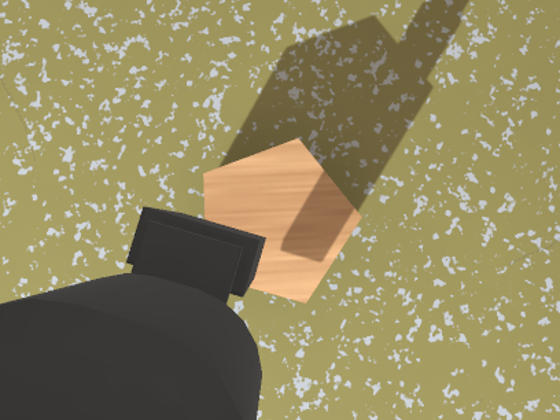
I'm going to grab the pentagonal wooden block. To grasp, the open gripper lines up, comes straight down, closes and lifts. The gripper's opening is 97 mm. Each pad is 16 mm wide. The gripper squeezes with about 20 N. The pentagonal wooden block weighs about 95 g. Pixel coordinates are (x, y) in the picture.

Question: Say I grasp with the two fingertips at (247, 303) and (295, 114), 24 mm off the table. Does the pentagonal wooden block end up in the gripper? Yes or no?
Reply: Yes
